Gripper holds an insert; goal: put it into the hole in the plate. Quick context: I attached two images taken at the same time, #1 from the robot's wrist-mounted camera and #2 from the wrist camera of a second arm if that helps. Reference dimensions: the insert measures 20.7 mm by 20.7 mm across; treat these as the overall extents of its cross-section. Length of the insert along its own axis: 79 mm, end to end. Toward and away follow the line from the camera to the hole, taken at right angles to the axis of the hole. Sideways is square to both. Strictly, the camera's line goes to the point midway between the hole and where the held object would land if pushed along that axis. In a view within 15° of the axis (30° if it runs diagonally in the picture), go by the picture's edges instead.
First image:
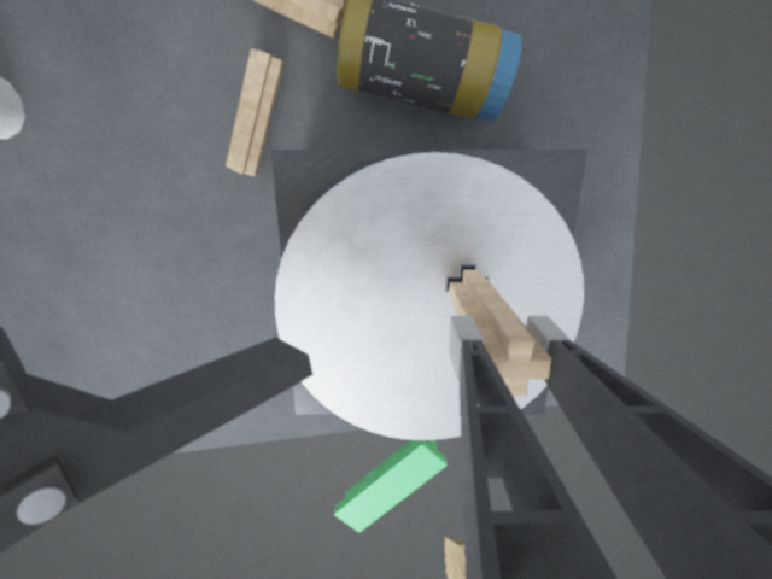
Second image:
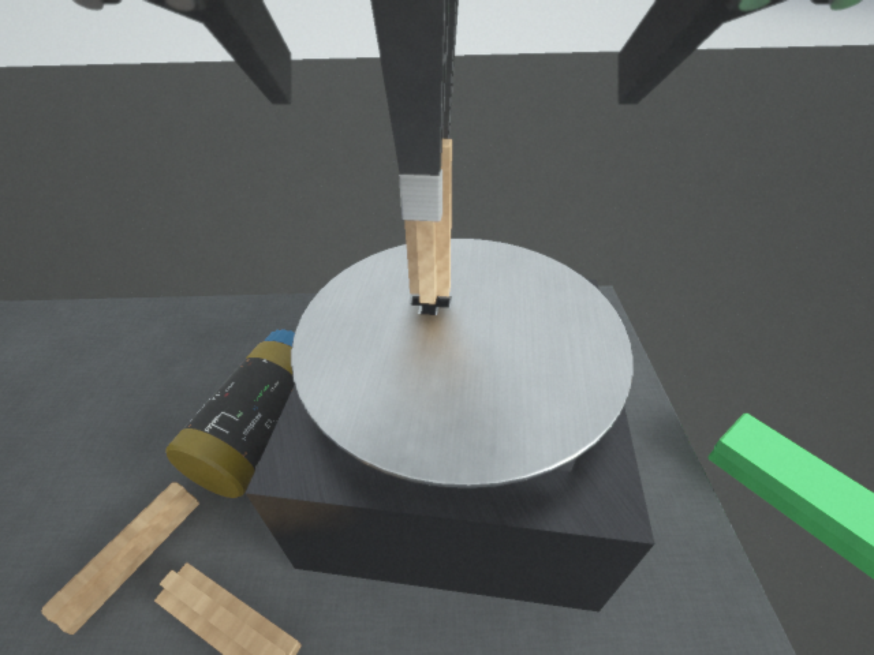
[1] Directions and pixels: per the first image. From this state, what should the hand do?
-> It's lined up and straight, so push it straight in.
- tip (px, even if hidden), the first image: [469, 289]
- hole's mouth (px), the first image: [467, 285]
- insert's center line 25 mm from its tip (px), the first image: [480, 307]
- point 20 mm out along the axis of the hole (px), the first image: [475, 298]
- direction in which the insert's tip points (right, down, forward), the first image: [-0.01, -0.35, 0.94]
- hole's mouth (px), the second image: [430, 300]
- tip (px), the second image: [430, 291]
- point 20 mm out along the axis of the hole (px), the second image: [429, 270]
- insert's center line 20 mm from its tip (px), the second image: [429, 260]
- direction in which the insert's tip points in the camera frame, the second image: [0.02, 0.73, 0.68]
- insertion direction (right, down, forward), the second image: [0.02, 0.73, 0.68]
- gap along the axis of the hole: 6.5 mm
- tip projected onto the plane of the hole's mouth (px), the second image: [430, 300]
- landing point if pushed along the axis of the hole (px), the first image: [467, 285]

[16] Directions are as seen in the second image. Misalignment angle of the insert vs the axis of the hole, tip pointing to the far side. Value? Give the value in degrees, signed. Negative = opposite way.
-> -0.2
